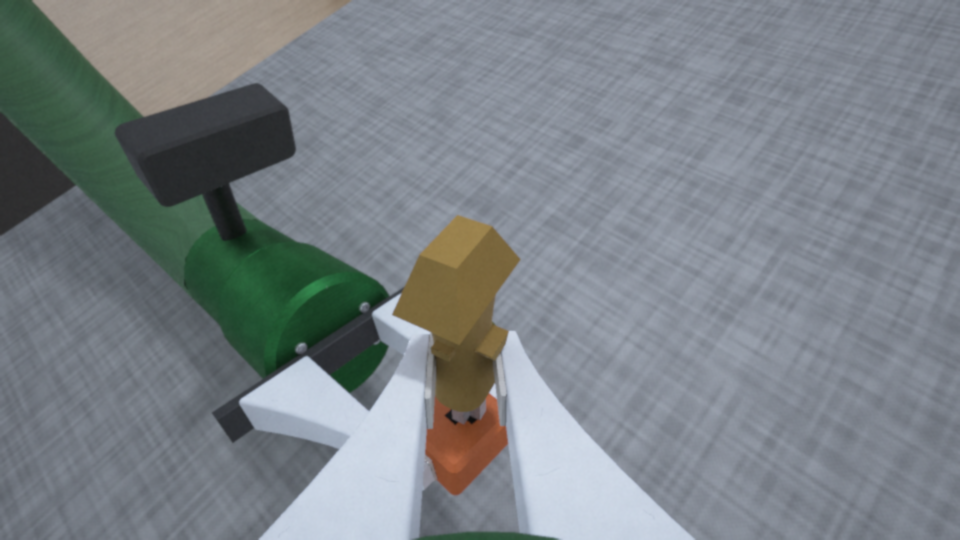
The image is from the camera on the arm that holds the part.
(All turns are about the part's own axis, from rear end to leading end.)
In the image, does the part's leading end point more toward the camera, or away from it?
away
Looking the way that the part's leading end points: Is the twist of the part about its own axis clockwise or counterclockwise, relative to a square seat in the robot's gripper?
clockwise
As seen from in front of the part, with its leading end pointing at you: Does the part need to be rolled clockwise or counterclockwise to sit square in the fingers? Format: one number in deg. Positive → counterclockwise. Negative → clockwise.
-32
